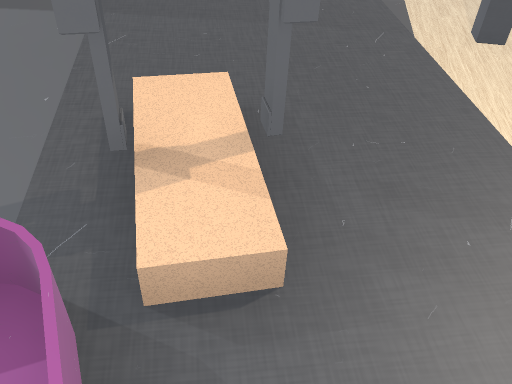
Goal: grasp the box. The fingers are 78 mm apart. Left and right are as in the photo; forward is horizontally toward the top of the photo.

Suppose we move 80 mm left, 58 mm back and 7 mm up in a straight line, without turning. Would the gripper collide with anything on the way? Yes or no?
No
